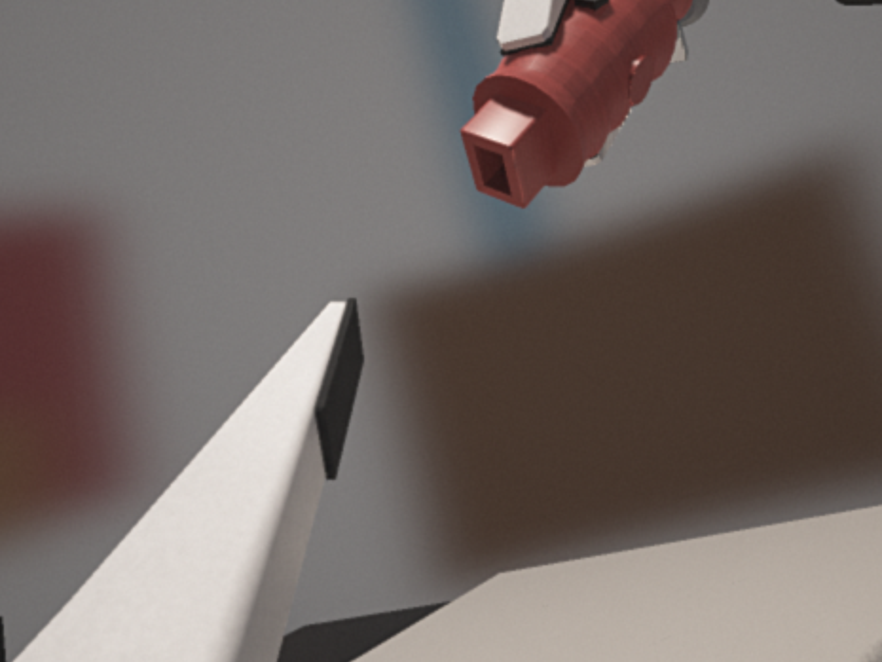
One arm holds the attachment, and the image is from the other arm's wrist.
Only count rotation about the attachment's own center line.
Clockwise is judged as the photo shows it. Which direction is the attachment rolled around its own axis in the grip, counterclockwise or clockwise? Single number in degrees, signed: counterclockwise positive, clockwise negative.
-14

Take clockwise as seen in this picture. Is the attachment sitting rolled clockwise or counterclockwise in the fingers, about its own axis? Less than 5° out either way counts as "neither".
clockwise
